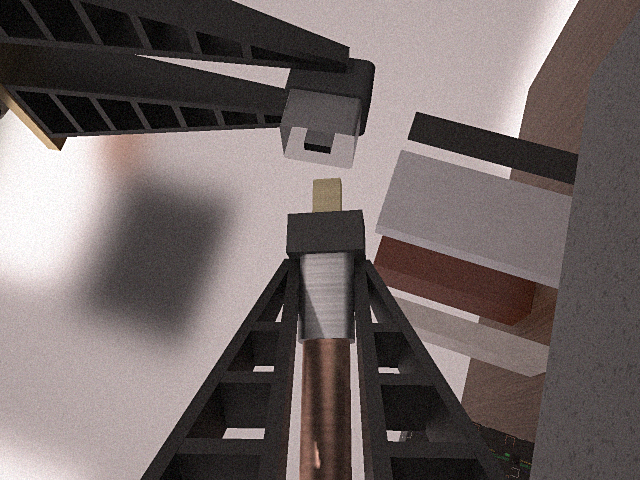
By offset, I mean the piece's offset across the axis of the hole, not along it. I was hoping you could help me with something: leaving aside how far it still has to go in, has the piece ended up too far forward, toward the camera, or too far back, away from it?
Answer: forward
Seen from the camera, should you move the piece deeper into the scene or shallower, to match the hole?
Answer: Deeper
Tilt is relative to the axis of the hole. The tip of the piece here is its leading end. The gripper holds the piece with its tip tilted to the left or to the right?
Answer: The tip is tilted to the left.
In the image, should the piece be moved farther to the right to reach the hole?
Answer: No
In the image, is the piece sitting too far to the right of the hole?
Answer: Yes
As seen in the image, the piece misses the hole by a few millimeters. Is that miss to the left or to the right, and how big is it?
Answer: To the right, 4.6 mm
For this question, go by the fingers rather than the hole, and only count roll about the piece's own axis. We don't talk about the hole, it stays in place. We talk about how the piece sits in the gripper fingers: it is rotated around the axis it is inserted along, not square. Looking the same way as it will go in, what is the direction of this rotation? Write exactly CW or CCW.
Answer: CCW
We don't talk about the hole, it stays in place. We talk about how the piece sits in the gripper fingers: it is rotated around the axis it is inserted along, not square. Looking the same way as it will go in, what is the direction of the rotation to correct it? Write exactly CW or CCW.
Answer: CW
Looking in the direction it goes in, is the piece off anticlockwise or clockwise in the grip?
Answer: anticlockwise
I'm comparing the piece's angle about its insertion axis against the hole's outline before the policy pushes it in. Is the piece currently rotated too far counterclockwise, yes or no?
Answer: Yes.
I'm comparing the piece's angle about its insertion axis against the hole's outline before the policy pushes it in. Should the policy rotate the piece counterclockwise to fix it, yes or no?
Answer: No.
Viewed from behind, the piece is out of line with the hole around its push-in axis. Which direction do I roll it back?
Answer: Clockwise
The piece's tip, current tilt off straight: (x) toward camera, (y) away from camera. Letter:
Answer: y
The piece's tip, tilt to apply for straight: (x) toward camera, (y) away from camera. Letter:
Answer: x
